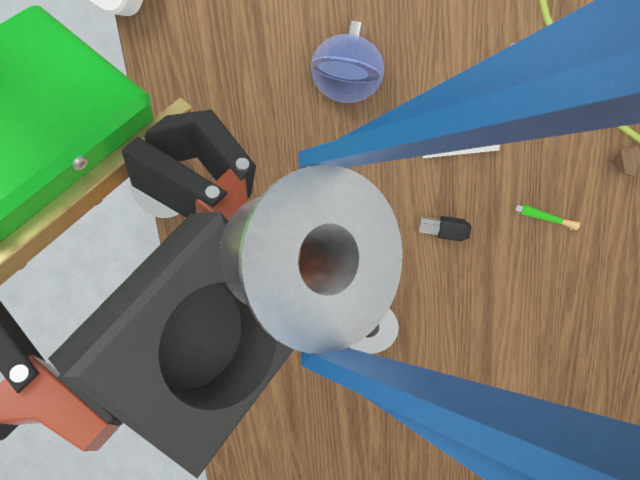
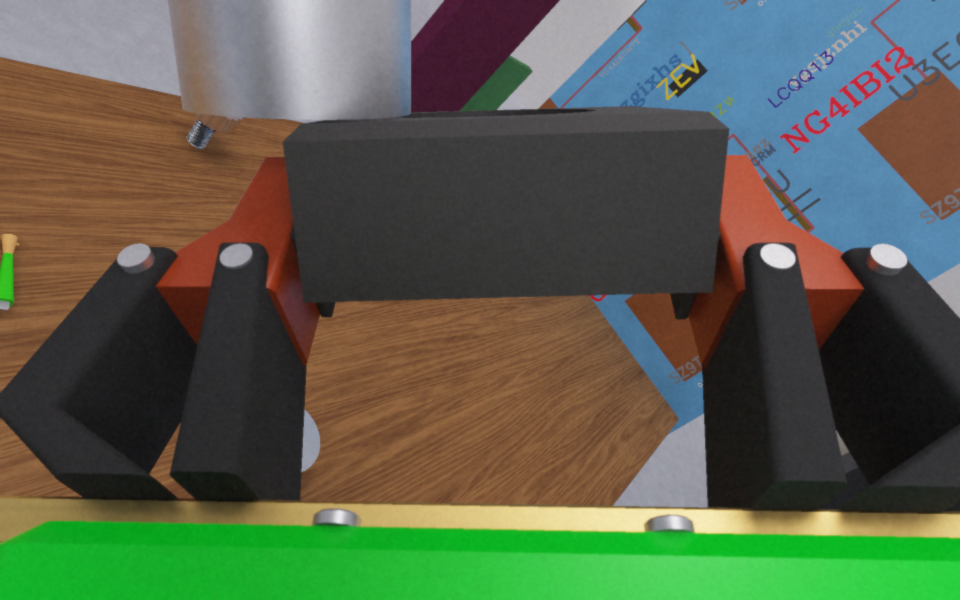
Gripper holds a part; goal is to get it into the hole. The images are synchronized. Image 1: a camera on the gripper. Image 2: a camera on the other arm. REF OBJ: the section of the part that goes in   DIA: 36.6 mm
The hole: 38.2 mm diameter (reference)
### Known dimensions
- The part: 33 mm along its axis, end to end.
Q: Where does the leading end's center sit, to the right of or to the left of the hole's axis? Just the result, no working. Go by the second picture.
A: Left
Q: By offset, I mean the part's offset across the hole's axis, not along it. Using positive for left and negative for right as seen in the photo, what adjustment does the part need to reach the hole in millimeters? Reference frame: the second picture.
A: -32.3 mm
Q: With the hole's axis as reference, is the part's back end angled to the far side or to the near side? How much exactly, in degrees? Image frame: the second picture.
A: Near side, 3 deg
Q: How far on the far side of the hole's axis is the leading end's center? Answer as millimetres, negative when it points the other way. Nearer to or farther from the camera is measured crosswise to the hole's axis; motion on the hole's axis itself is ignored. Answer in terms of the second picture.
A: -3.1
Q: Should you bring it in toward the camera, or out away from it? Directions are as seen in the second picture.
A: Out away from it
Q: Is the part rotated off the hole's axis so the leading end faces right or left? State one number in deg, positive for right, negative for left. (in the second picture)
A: -4
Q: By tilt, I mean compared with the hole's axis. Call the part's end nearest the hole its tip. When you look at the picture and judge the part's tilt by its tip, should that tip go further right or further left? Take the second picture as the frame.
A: The tip should go further right.
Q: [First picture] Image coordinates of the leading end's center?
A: (274, 253)
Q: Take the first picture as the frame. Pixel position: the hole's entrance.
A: (221, 345)
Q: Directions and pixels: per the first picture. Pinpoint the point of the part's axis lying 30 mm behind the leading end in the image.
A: (324, 258)
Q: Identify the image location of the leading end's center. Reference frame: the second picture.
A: (302, 109)
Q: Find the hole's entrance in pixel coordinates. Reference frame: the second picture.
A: (488, 112)
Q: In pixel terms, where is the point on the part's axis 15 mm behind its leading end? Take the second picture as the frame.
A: (295, 11)
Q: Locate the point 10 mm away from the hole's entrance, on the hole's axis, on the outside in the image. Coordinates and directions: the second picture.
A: (487, 53)
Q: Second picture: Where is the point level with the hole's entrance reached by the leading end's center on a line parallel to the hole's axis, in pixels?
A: (303, 119)
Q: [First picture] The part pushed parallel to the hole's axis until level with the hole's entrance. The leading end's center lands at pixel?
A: (271, 252)
